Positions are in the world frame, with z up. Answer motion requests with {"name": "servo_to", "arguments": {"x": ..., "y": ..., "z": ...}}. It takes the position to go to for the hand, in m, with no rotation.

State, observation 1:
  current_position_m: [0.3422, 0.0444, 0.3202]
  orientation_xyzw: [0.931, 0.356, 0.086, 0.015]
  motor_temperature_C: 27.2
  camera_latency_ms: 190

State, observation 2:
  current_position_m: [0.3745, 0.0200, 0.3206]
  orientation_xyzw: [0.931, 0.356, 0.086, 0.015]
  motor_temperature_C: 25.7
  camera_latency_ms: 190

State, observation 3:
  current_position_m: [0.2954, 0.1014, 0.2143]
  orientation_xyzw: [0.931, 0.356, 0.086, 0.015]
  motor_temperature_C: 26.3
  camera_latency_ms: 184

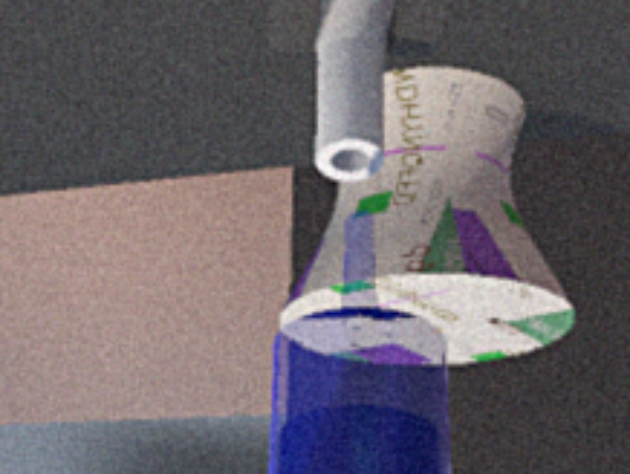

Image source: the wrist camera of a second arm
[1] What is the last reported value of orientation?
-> [0.931, 0.356, 0.086, 0.015]
